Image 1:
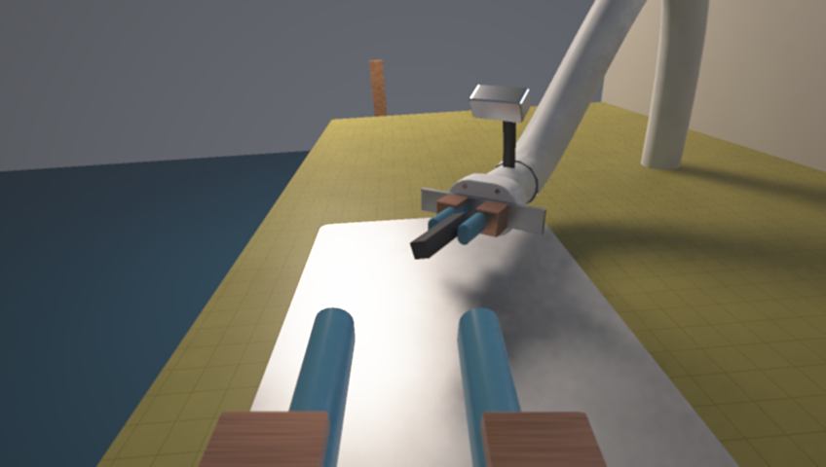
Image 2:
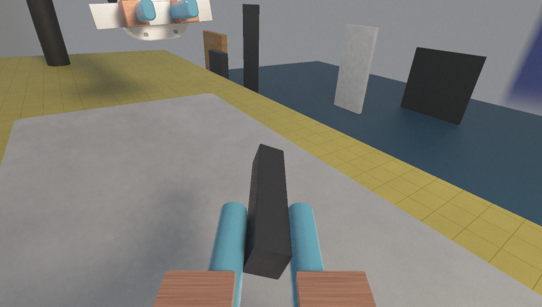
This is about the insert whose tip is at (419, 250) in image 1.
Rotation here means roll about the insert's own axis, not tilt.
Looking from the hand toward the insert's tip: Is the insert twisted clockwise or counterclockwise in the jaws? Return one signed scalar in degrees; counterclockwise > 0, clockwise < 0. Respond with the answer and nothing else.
-19
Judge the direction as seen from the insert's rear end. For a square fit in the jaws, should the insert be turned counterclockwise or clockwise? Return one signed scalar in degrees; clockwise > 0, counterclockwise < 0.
-19
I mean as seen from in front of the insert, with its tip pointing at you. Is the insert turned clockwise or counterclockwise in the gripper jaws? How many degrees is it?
19 deg counterclockwise
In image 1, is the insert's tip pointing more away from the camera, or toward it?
Toward
